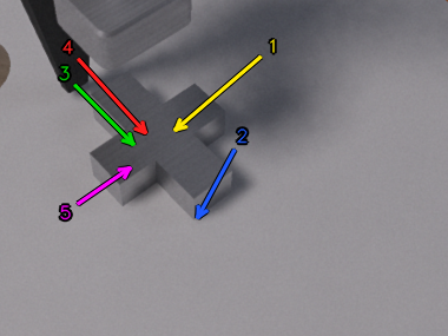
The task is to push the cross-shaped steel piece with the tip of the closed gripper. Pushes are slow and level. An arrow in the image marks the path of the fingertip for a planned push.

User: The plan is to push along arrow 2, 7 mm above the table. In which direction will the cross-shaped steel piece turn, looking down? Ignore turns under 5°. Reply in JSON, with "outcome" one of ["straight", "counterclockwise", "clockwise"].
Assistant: {"outcome": "clockwise"}
